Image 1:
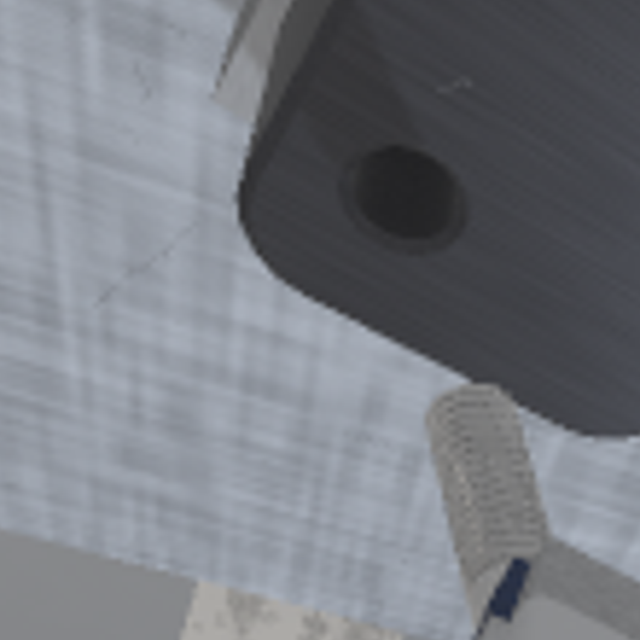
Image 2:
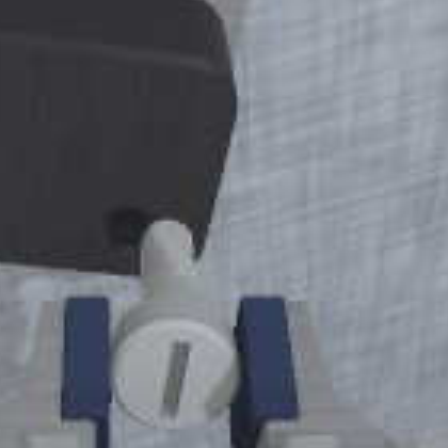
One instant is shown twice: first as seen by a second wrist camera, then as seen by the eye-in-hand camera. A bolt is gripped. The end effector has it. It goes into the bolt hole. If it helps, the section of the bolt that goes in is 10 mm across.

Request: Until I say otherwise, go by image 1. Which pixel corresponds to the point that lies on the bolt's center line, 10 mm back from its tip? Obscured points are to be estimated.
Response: (489, 485)
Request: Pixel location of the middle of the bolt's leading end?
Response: (471, 415)
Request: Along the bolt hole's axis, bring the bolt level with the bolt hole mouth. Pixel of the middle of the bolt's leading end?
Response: (481, 300)
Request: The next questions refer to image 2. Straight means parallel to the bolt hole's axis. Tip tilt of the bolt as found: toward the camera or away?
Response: As found, the tip is tilted 13.6° away from the camera.
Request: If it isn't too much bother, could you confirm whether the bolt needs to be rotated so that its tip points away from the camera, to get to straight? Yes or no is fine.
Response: No
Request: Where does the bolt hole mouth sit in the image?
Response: (127, 229)
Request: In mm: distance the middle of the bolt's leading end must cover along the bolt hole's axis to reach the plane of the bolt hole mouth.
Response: 20.0 mm
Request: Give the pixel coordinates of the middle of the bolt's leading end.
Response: (166, 242)
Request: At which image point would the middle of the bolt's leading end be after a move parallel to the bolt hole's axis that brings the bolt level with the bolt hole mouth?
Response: (164, 185)
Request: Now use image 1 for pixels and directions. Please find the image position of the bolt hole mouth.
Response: (404, 200)
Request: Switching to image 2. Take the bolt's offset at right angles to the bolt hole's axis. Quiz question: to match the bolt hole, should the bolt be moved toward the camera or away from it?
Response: Away from it
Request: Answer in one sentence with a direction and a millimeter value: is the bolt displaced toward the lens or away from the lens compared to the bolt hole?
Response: It is displaced 11.1 mm toward the lens.
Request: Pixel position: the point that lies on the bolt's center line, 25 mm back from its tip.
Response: (170, 299)
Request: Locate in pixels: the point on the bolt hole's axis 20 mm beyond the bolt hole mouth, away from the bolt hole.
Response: (126, 287)
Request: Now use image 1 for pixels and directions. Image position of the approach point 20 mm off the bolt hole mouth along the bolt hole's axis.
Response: (388, 316)
